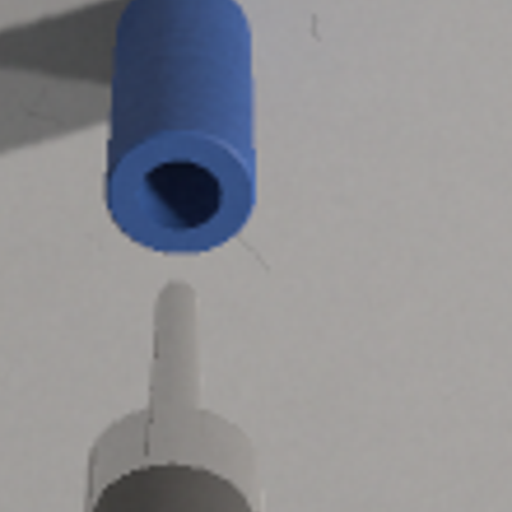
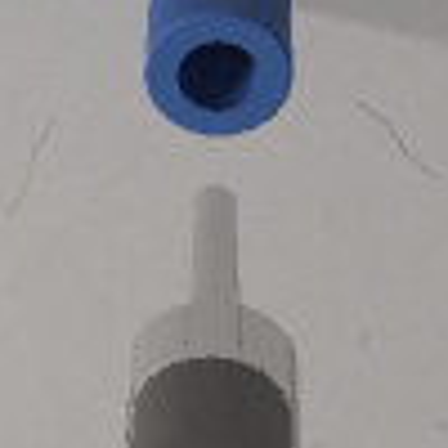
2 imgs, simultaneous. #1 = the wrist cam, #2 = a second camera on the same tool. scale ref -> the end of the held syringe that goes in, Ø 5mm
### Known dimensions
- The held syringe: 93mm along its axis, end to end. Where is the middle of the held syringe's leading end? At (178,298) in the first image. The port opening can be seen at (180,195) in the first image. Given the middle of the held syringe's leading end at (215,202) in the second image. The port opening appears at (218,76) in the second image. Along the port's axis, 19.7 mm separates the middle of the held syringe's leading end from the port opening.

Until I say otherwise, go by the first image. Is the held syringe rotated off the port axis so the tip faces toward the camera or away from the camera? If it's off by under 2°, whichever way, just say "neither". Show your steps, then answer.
Tip at (178,298)
20 mm back along its center line: (174,438)
If it were straight, that would be at (175,438)
The difference has a component of 0.0 px away from the camera
At about 8.7 px/mm, that's 0.0 / 8.7 = 0.0 mm
Its rear end leans asin(0.0 / 20) = 0° that way
Answer: neither
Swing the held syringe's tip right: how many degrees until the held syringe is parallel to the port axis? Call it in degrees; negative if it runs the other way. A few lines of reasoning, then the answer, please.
Tip at (178,298)
20 mm back along its center line: (174,438)
If it were straight, that would be at (175,438)
The difference has a component of 0.5 px left
At about 11.58 px/mm, that's 0.5 / 11.58 = 0.0 mm
Its rear end leans asin(0.0 / 20) = 0° that way
Answer: 0
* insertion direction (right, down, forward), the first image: [0.05, -0.61, 0.79]
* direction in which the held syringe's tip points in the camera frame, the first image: [0.05, -0.61, 0.79]
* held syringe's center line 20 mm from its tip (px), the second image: (212,335)
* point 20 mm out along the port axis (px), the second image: (216,189)
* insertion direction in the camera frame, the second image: [0.05, -0.61, 0.79]
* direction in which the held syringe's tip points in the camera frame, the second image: [0.05, -0.61, 0.79]
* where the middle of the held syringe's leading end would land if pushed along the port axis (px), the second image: (217,90)
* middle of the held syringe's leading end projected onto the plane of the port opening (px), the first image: (180,181)
